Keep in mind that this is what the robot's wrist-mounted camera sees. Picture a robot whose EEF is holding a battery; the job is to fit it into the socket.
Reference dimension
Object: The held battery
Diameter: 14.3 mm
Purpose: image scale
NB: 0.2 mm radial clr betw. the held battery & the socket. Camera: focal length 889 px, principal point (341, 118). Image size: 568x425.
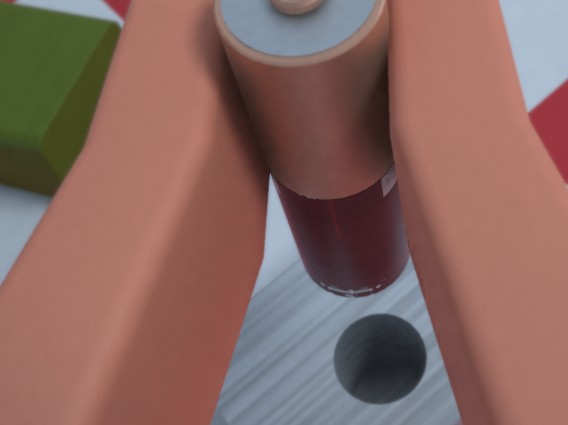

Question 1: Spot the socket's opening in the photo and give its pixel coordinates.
(379, 357)

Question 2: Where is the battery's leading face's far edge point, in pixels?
(343, 198)

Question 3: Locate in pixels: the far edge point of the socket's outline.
(368, 315)

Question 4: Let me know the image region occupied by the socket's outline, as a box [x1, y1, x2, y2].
[333, 313, 426, 404]

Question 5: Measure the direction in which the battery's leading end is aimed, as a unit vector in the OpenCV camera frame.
[0.11, 0.53, 0.84]

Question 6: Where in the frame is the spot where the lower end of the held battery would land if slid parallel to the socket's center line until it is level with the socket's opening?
(381, 342)

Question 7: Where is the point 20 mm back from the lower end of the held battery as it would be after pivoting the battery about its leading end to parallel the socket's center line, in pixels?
(334, 163)

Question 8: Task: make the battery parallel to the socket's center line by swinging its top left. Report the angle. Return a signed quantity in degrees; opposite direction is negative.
0.8

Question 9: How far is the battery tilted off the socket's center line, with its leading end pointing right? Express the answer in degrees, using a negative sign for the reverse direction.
-0.8

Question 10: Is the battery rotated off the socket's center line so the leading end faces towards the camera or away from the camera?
Away

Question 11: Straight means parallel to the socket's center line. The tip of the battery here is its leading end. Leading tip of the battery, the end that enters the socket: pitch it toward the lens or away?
Toward the lens

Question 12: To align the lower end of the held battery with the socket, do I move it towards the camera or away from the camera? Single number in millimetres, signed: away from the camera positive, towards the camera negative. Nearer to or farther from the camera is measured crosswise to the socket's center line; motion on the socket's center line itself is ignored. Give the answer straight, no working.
-2
